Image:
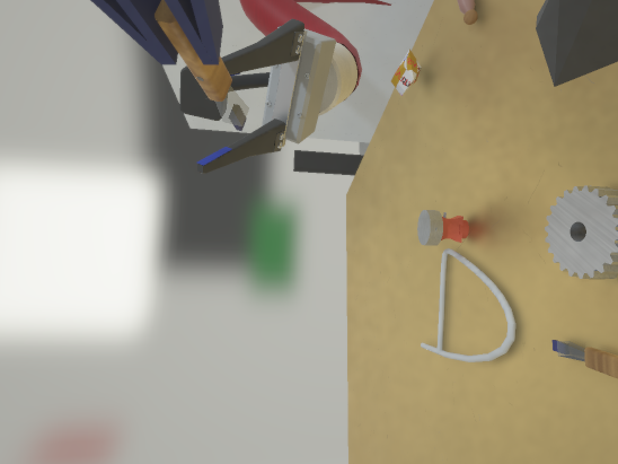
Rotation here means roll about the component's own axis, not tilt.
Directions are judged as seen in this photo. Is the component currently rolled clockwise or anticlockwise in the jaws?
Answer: clockwise
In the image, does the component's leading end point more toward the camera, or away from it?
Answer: away
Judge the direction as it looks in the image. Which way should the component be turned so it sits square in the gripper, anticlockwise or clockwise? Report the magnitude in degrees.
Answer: anticlockwise, 15°
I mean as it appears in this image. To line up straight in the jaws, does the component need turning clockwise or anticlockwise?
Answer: anticlockwise
